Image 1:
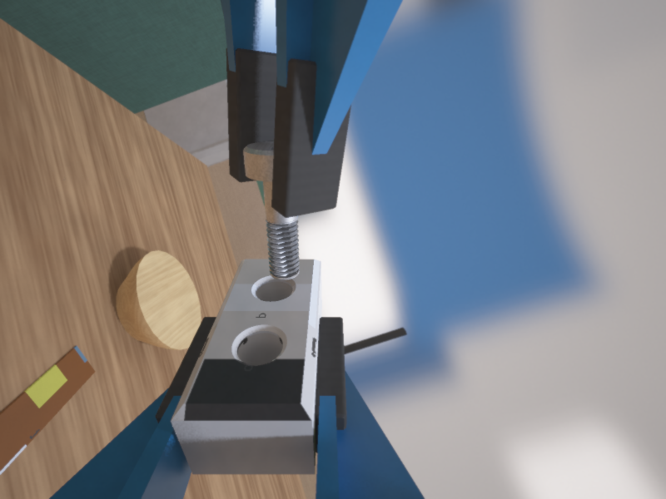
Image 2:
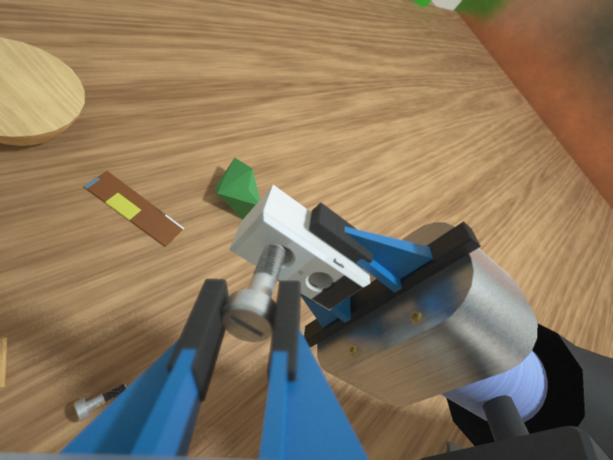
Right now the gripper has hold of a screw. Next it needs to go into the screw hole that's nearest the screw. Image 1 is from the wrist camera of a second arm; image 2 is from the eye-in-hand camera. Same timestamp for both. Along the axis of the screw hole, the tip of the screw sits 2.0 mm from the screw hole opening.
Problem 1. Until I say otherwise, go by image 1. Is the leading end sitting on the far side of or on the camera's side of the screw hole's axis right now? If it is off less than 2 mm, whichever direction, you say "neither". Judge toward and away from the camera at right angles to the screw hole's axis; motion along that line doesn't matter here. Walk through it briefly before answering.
Image 1: leading end at (284, 273), screw hole at (273, 287)
Image 2: leading end at (274, 251), screw hole at (280, 256)
Let g be the gap along the axis, d the offset away from image 1's camera, and s the offset to the right in image 1
s ≈ 3.2 mm
In image 1 it looks 3.4 mm out along the axis: 0.8 g + 0.59 d - 0.01 s = 3.4
In image 2 it looks -2.3 mm across the axis (right is positive): -0.97 d + 0.25 s = -2.3
Solving: g = 1.9 mm, d = 3.2 mm
Answer: far side
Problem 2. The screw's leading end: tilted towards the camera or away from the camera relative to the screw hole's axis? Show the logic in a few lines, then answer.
Leading end at (284, 273)
10 mm back along its center line: (283, 238)
If it were straight, that would be at (281, 239)
The difference has a component of 1.4 px away from the camera
At about 1.91 px/mm, that's 1.4 / 1.91 = 0.7 mm
Its back end leans asin(0.7 / 10) = 4° that way, so its leading end points towards the camera
Answer: towards
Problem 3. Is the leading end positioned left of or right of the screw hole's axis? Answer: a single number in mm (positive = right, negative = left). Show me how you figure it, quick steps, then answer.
Leading end at (284, 273), screw hole at (273, 287)
Gap along the axis ≈ 2.0 mm
Pushed straight in, it lands at (285, 279)
Its miss has a component of 12.2 px right
Scale that way ≈ 3.87 px/mm
Offset = 12.2 / 3.87 = 3.2 mm
Answer: 3.2
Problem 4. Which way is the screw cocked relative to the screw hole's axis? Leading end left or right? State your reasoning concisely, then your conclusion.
Leading end at (284, 273)
10 mm back along its center line: (283, 238)
If it were straight, that would be at (281, 239)
The difference has a component of 1.3 px right
At about 4.05 px/mm, that's 1.3 / 4.05 = 0.3 mm
Its back end leans asin(0.3 / 10) = 2° that way, so its leading end points left
Answer: left
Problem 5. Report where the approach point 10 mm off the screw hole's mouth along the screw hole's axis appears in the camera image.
(270, 254)
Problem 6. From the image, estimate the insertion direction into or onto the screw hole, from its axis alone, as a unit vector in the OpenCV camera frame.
[0.00, 0.86, 0.51]
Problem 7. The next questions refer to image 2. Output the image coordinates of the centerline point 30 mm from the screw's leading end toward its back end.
(249, 318)
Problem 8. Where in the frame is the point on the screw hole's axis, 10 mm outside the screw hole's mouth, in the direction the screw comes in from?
(275, 276)
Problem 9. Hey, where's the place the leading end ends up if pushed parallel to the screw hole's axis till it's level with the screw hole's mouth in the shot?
(275, 247)
